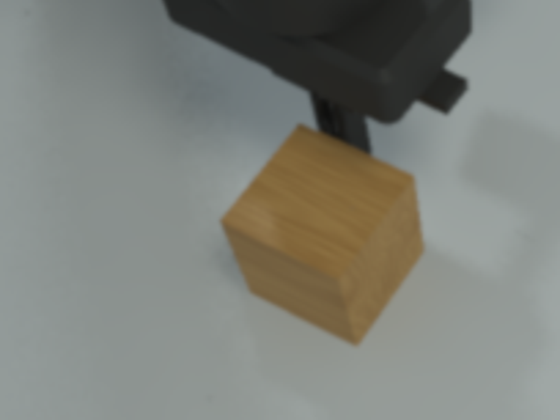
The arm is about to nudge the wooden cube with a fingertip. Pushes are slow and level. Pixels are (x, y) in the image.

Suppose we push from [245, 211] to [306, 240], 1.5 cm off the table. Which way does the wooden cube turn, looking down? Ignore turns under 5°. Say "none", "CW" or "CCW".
none
